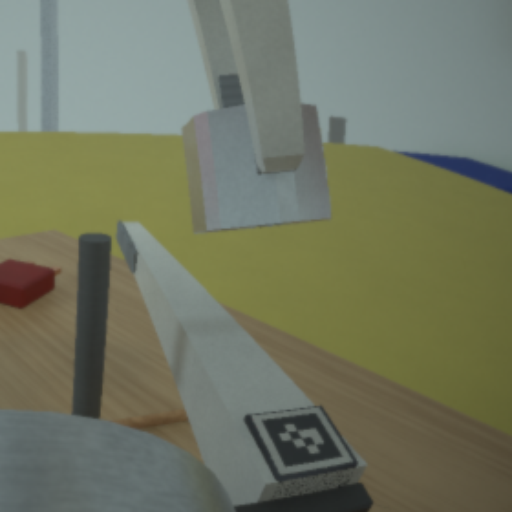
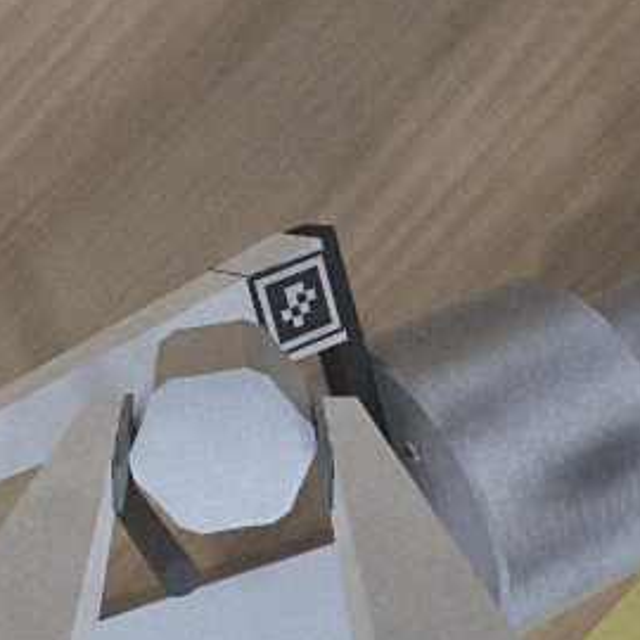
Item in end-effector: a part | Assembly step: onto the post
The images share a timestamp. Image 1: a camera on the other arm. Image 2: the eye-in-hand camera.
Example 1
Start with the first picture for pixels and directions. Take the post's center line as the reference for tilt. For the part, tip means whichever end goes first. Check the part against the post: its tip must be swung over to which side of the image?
Left
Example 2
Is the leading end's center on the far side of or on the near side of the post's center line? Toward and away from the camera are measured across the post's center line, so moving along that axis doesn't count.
near side
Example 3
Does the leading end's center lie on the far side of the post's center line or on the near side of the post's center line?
near side
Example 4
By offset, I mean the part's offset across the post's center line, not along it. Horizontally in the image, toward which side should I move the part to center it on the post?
The left.
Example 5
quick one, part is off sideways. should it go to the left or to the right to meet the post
to the left
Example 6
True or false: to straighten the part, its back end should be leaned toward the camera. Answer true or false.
true
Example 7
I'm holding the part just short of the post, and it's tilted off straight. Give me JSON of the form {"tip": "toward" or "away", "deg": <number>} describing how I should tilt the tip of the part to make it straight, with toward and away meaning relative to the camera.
{"tip": "away", "deg": 17}
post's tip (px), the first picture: (95, 237)
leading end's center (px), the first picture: (262, 226)
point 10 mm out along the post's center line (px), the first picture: (96, 191)
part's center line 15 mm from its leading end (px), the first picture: (253, 150)
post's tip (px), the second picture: (180, 578)
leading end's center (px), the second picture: (222, 396)
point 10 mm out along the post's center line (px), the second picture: (196, 600)
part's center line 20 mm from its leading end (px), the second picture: (222, 448)
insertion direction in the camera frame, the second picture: [-0.29, -0.24, 0.93]
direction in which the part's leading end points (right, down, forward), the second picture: [0.00, -0.40, 0.92]
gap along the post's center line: 6.1 mm
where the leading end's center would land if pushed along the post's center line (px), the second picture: (212, 388)
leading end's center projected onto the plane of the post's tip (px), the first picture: (259, 256)
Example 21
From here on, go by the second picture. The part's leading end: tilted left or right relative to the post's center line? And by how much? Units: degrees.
right, 17°
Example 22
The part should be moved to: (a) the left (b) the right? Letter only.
a
